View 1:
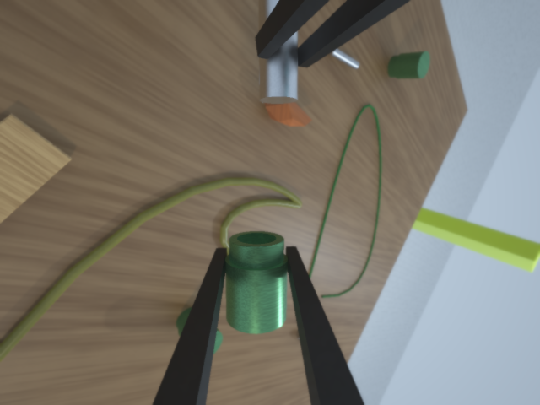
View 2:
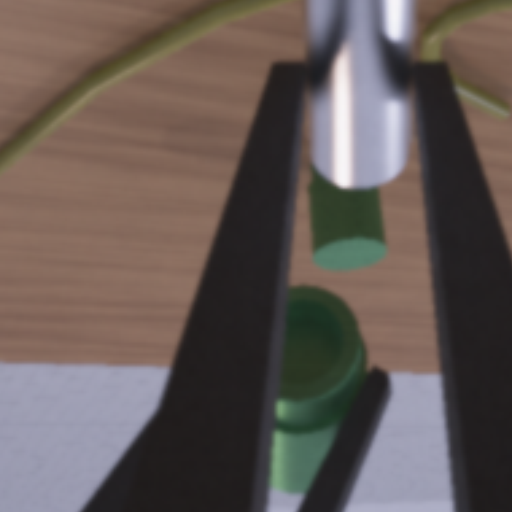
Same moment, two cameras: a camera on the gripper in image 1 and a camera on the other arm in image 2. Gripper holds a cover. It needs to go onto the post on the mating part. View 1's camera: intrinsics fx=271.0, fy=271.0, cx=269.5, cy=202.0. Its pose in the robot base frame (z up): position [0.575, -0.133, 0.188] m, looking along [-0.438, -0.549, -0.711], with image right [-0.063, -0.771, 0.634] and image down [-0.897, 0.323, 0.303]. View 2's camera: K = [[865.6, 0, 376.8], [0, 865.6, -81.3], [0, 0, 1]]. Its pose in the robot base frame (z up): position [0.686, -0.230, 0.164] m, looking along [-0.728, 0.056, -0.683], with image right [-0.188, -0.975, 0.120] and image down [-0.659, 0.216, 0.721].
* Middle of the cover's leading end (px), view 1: (256, 238)
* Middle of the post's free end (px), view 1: (278, 100)
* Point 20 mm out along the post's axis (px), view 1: (278, 148)
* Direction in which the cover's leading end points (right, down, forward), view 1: [0.01, -0.99, -0.16]
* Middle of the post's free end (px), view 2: (359, 145)
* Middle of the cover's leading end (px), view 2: (300, 340)
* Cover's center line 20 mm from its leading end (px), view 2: (302, 389)
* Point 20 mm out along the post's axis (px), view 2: (360, 220)
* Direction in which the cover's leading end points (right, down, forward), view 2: [0.03, -0.81, -0.59]
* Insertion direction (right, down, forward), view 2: [0.01, -0.80, -0.59]
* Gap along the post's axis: 58 mm
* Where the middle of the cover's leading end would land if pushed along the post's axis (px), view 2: (285, 149)
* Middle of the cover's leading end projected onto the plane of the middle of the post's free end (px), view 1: (255, 96)
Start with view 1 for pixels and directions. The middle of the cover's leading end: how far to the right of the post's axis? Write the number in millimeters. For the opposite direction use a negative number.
-9
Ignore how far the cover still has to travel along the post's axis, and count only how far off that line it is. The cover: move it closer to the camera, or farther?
Farther
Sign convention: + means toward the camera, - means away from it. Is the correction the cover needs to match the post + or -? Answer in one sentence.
The correction is -.
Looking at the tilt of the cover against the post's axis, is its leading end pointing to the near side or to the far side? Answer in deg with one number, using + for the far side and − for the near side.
1
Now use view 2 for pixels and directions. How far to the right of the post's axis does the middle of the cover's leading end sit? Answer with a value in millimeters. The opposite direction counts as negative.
-12
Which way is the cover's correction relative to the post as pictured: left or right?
Right
